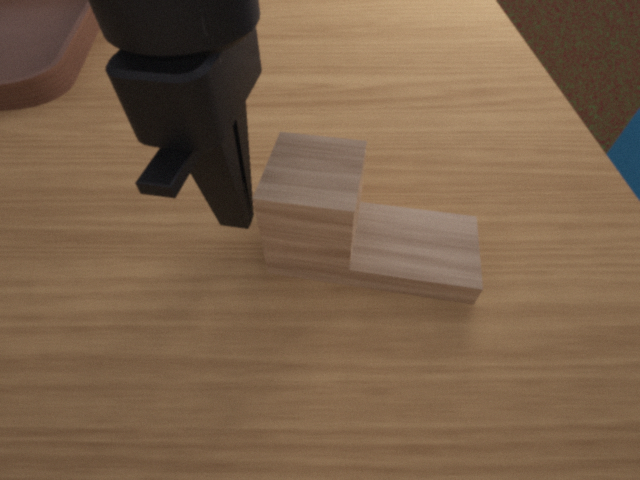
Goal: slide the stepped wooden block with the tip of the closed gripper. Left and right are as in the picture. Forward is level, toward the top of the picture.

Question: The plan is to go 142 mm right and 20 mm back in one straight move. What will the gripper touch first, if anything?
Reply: The stepped wooden block
